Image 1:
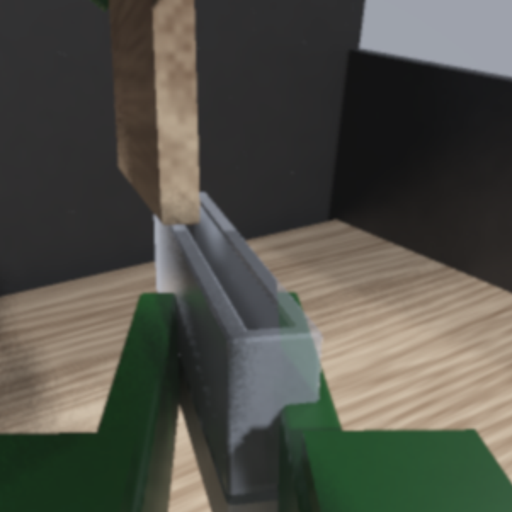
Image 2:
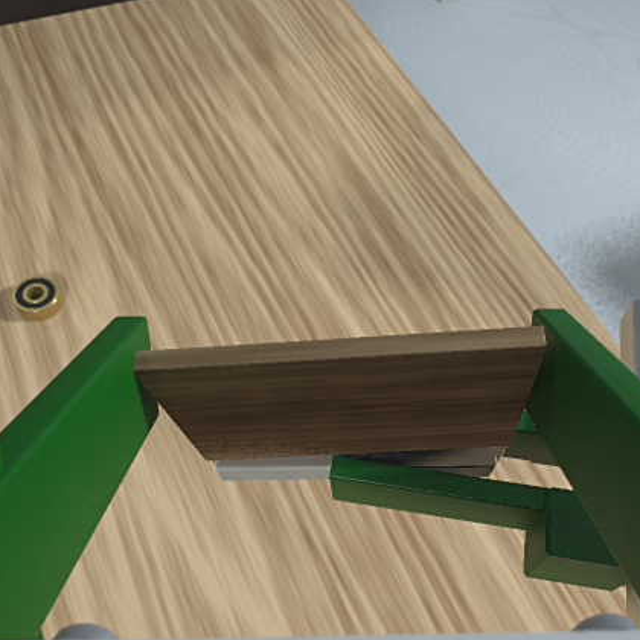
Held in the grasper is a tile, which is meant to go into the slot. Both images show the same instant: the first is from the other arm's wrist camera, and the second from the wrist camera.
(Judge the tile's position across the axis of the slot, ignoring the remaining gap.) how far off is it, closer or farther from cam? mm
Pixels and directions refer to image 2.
closer, 10 mm
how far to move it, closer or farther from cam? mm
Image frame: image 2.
farther, 10 mm
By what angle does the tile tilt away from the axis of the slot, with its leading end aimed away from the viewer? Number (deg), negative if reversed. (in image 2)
0
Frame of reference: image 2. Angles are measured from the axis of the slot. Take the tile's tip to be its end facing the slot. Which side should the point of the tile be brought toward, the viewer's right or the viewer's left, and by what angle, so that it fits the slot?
The viewer's left, 5°
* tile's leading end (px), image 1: (147, 188)
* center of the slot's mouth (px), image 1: (213, 243)
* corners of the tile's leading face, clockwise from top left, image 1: (118, 168), (139, 168), (200, 224), (161, 225)
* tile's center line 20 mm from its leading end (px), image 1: (140, 38)
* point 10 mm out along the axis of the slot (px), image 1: (213, 176)
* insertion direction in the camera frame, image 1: [0.00, 0.92, 0.39]
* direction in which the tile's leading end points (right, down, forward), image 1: [0.02, 0.95, 0.31]
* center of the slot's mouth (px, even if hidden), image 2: (356, 420)
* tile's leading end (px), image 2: (355, 445)
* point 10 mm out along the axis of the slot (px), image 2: (356, 403)
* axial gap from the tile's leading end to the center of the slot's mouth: 8 mm
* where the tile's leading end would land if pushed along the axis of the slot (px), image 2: (355, 458)
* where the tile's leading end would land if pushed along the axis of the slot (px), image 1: (149, 245)
